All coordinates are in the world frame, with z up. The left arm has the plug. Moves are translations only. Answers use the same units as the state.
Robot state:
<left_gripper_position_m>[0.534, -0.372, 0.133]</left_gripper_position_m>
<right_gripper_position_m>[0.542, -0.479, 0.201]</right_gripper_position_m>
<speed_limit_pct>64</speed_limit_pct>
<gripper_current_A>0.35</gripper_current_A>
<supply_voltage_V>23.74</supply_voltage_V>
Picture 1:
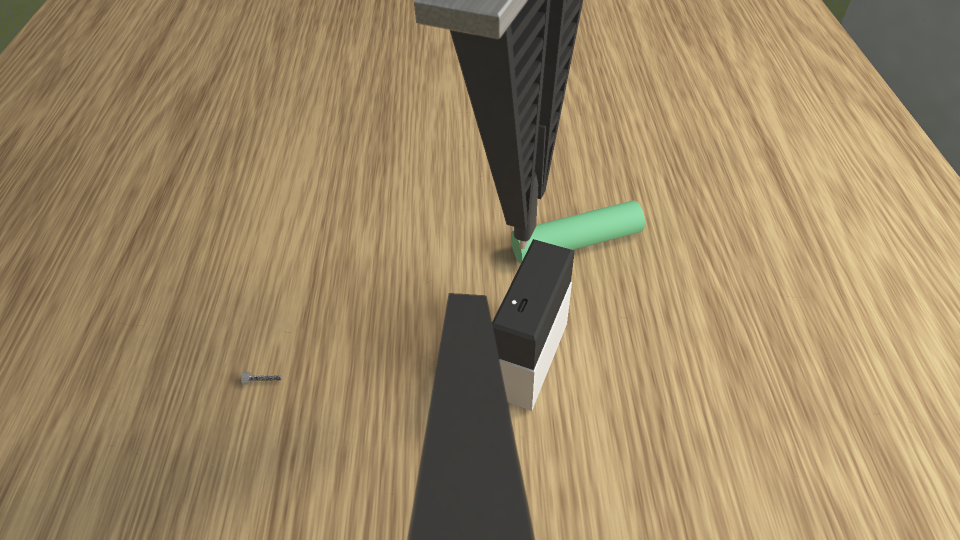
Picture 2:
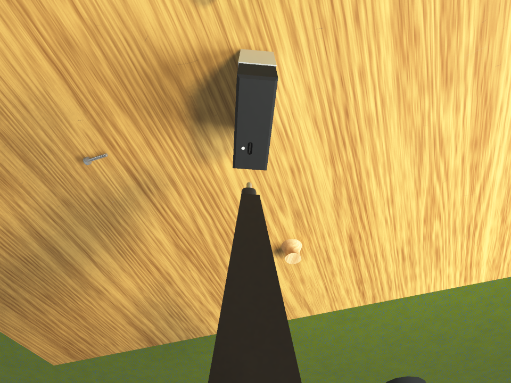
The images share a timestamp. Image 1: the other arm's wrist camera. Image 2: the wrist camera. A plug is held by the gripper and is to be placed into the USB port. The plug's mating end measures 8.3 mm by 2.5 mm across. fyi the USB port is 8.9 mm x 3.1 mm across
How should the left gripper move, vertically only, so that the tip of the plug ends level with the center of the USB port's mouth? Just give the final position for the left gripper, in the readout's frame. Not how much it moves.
[0.534, -0.372, 0.089]

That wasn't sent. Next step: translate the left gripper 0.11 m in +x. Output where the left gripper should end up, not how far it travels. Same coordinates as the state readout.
[0.644, -0.372, 0.133]

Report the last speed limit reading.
64%
